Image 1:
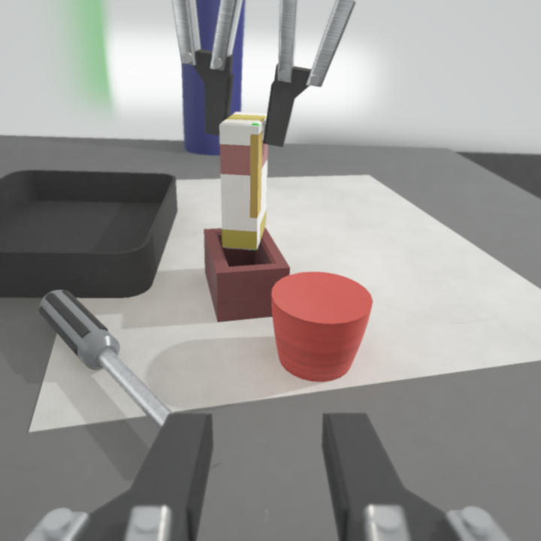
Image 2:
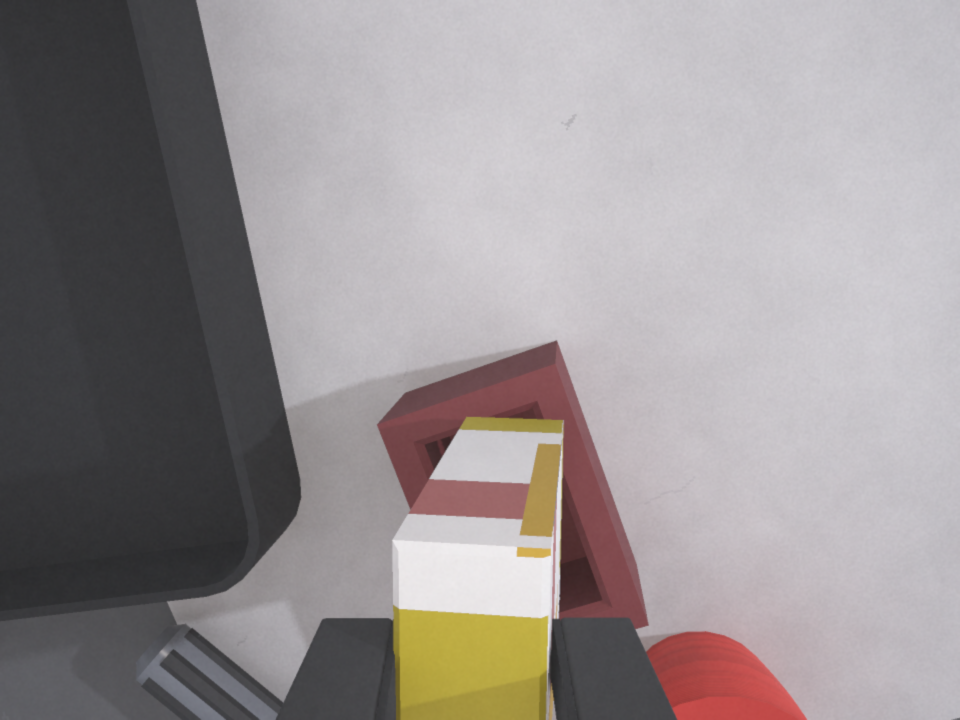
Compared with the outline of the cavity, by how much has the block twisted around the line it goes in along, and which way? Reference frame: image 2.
Clockwise, 21°.

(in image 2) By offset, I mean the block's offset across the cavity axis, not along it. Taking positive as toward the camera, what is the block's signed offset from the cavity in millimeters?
+4.9 mm

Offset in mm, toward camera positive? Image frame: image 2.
4.9 mm

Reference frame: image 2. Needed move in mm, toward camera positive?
-4.9 mm
